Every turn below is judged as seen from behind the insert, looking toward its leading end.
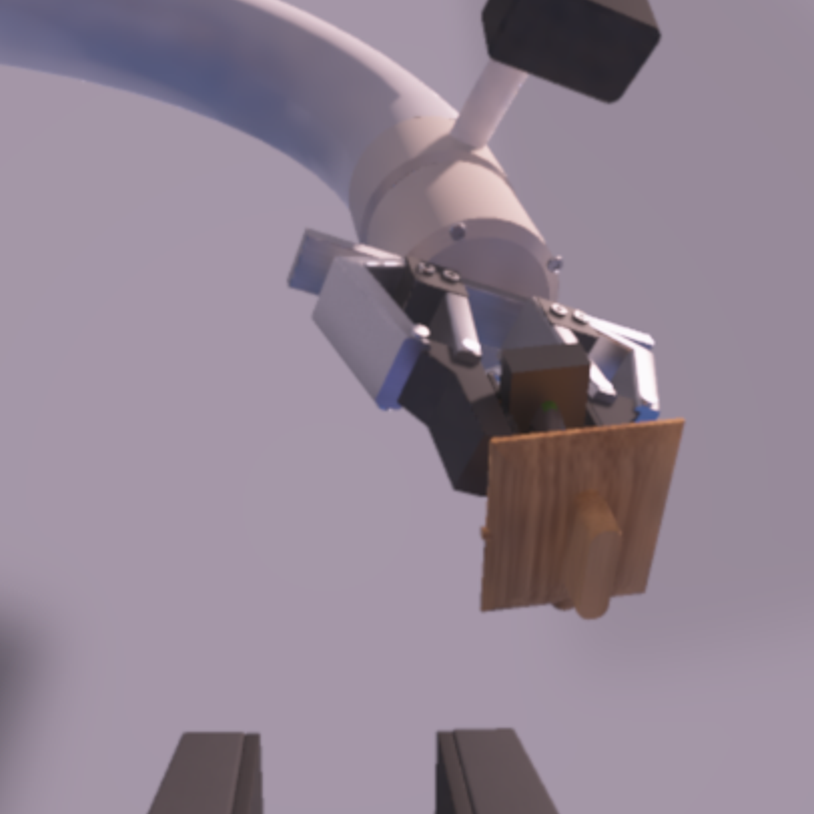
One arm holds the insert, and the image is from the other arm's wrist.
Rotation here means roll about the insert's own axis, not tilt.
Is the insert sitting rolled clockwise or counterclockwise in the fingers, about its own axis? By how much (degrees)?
Clockwise, 24°

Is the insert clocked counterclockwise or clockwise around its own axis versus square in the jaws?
Clockwise
